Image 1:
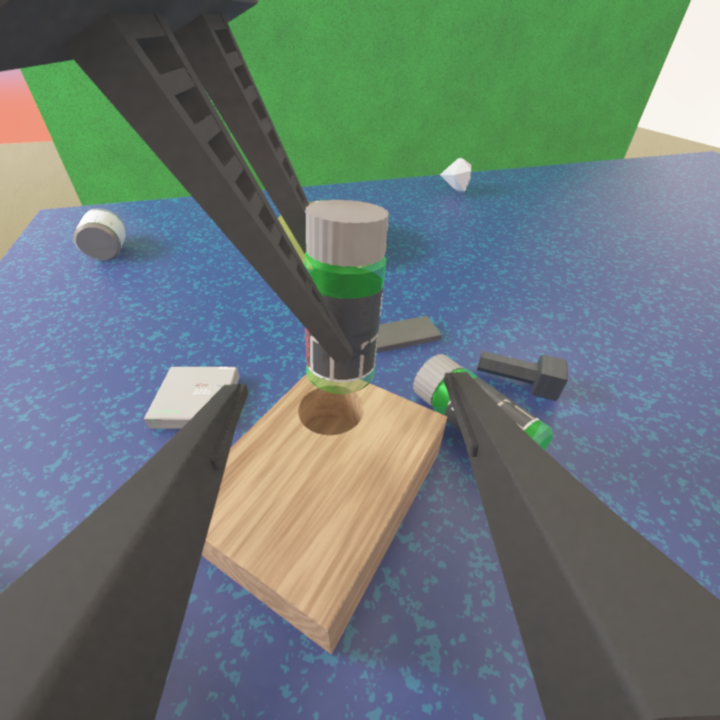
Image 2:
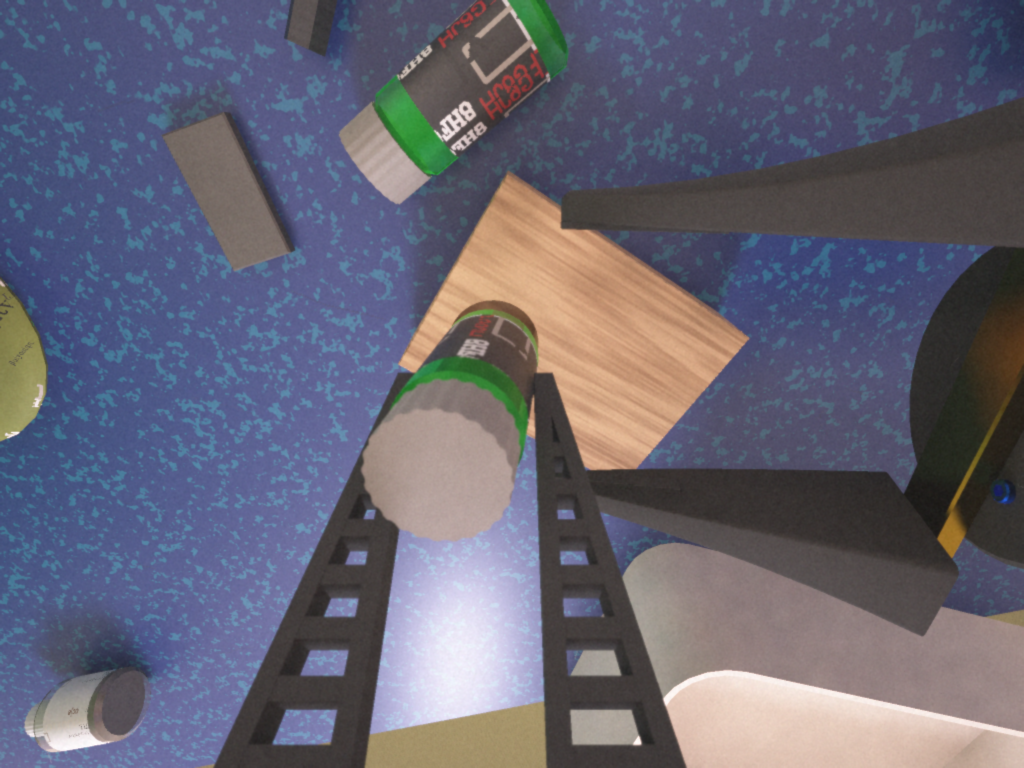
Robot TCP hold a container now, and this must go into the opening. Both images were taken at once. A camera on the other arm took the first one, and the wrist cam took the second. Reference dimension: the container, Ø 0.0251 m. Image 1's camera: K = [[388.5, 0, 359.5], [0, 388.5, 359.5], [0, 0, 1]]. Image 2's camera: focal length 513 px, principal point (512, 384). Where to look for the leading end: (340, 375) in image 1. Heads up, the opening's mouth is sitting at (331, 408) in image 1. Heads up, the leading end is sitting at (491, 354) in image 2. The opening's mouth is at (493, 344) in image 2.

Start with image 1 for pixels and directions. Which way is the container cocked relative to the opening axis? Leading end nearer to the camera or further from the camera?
nearer
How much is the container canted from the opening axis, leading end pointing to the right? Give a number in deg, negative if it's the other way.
-3
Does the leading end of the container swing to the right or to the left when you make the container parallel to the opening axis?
right
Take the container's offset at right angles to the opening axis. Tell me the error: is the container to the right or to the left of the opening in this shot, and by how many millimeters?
To the right, 4.0 millimeters
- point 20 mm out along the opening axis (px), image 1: (329, 373)
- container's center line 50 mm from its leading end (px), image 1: (346, 245)
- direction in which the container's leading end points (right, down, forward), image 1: [-0.06, 0.81, 0.58]
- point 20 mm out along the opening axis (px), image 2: (491, 370)
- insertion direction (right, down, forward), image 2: [0.00, -0.42, 0.91]
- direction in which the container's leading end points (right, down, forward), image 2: [0.10, -0.37, 0.92]
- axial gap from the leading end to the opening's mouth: 18.8 mm
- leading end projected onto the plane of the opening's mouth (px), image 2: (493, 331)
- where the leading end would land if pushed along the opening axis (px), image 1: (341, 408)
